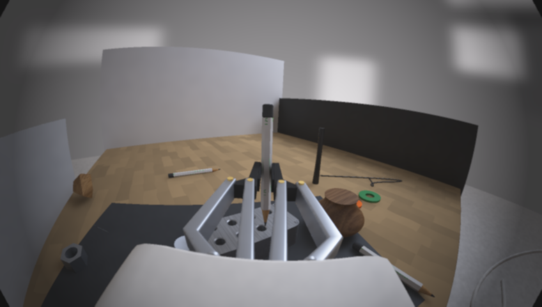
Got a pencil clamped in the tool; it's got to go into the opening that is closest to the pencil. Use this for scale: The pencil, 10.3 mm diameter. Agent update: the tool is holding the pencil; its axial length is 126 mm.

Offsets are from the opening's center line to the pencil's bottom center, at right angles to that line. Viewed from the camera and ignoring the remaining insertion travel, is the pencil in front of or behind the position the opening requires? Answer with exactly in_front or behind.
in_front
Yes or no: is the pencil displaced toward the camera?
Yes
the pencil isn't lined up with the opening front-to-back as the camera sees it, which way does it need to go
back, away from the camera
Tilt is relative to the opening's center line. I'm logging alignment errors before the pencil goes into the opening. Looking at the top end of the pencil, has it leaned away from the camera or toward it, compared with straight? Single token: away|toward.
away
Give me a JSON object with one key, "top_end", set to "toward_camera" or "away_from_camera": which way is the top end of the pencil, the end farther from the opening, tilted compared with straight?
{"top_end": "away_from_camera"}
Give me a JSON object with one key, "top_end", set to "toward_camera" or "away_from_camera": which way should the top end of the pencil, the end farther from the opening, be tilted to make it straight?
{"top_end": "toward_camera"}
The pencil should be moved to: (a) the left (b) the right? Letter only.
a
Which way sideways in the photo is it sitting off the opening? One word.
right
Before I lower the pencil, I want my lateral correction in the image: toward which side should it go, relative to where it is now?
The left.
